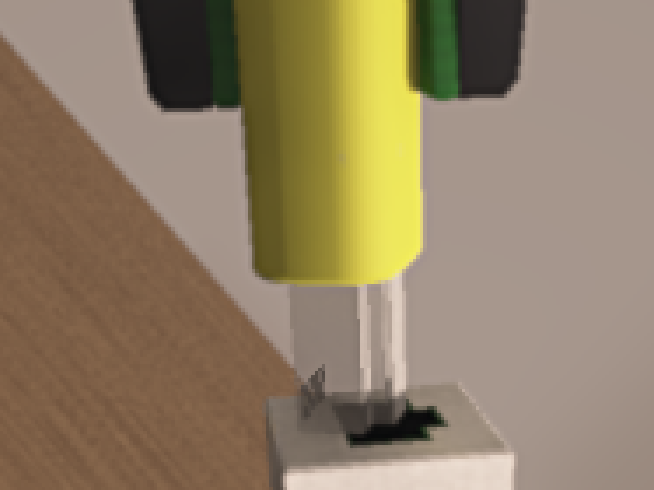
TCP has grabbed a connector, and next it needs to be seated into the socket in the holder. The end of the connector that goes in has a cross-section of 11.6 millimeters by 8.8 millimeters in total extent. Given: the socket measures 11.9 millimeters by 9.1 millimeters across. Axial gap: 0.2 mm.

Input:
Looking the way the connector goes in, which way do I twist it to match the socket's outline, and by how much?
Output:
Counterclockwise, 24°

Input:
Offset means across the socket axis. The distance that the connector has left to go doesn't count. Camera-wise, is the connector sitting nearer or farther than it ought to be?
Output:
farther

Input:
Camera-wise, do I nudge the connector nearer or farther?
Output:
nearer

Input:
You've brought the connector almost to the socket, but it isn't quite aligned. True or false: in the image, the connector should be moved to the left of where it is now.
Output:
False

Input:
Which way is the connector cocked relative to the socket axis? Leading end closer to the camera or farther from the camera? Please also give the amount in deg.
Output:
0°

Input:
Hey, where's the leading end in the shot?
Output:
[346, 415]

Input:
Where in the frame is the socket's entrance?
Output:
[380, 421]

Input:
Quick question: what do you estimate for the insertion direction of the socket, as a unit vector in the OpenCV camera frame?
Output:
[0.03, 0.91, 0.41]

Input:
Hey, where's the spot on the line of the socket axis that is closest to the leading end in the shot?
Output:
[380, 420]

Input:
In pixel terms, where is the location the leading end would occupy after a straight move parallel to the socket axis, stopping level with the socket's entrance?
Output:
[346, 416]
